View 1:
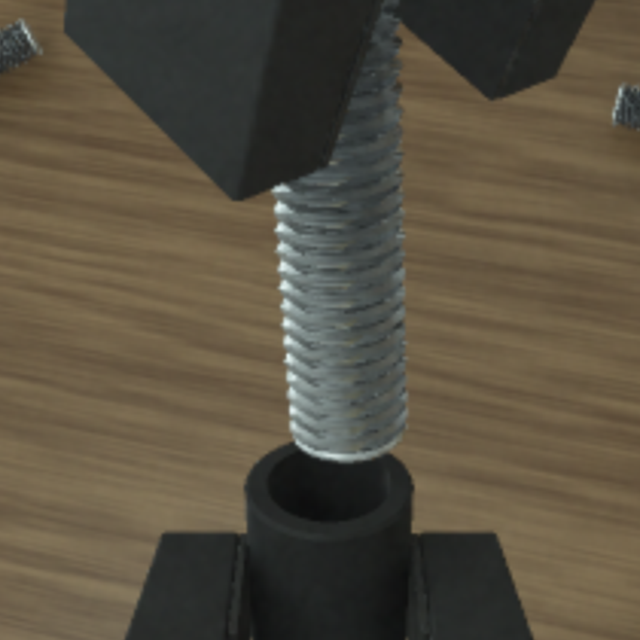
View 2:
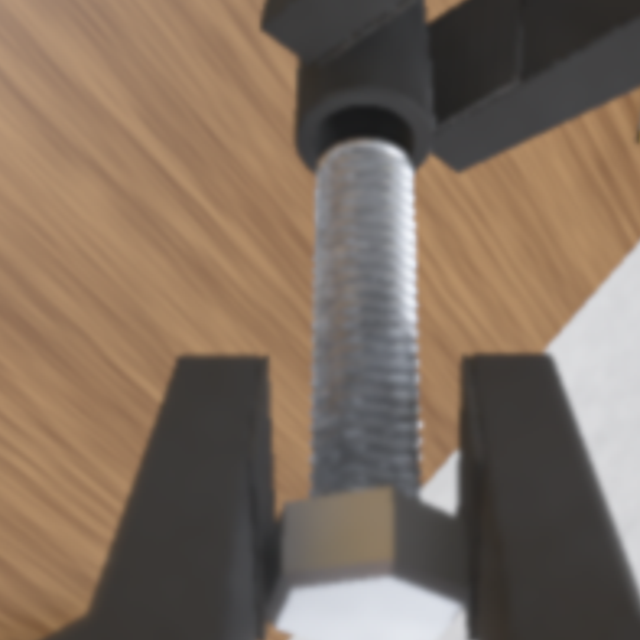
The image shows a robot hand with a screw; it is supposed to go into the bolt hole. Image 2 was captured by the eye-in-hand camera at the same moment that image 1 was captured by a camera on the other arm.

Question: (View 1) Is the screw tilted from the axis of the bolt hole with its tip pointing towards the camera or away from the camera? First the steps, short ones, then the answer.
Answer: Tip at [349, 432]
20 mm back along its center line: [339, 208]
If it were straight, that would be at [351, 213]
The difference has a component of 5.9 px away from the camera
At about 5.78 px/mm, that's 5.9 / 5.78 = 1.0 mm
Its back end leans asin(1.0 / 20) = 3° that way, so its tip points towards the camera
So: Towards

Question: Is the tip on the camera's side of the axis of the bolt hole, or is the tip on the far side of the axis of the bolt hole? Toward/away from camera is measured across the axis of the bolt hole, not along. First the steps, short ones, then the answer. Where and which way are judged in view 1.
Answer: View 1: tip at [349, 432], bolt hole at [329, 482]
View 2: tip at [364, 170], bolt hole at [363, 142]
Let g be the gap along the axis, d the offset away from view 1's camera, and s the offset to the right in view 1
s ≈ 1.7 mm
In view 1 it looks 4.2 mm out along the axis: 0.79 g + 0.61 d - 0.01 s = 4.2
In view 2 it looks 0.0 mm across the axis (right is positive): -0.71 d - 0.7 s = 0.0
Solving: g = 6.6 mm, d = -1.7 mm
So: Camera's side

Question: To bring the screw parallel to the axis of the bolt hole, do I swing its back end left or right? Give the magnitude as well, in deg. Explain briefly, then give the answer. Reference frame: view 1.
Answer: Tip at [349, 432]
20 mm back along its center line: [339, 208]
If it were straight, that would be at [351, 213]
The difference has a component of 12.5 px left
At about 13.33 px/mm, that's 12.5 / 13.33 = 0.9 mm
Its back end leans asin(0.9 / 20) = 3° that way, so its tip points right
So: Right, 3 degrees
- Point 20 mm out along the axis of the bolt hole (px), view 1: [329, 282]
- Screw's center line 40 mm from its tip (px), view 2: [366, 529]
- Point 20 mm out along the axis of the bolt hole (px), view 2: [365, 285]
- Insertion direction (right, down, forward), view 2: [0.00, -0.76, 0.65]
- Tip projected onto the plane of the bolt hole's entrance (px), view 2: [363, 126]
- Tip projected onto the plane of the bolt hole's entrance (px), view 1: [348, 494]

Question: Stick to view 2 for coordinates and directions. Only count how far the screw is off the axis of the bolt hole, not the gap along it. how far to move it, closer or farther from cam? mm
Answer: farther, 2.4 mm

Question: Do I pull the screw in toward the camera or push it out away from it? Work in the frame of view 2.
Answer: Push it out away from the camera, 2.4 mm.

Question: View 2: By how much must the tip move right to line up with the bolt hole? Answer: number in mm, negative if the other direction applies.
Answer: 0.0
